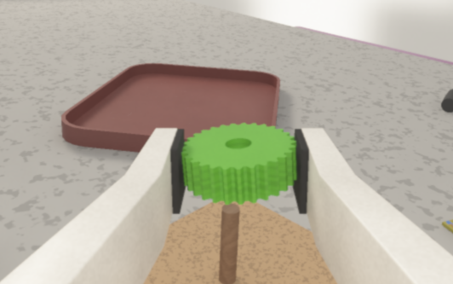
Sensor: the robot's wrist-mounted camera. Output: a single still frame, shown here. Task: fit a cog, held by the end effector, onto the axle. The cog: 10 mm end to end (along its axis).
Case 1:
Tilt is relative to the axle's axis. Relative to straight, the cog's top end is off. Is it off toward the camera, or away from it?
away
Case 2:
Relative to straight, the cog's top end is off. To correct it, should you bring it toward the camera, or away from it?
toward
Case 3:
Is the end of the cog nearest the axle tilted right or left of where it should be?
right
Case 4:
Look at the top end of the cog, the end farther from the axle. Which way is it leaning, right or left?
Left
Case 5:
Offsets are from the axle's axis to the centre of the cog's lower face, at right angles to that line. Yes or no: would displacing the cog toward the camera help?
No
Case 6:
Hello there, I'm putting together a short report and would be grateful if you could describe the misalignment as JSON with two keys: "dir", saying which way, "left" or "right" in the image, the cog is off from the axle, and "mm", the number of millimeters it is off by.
{"dir": "right", "mm": 2.5}
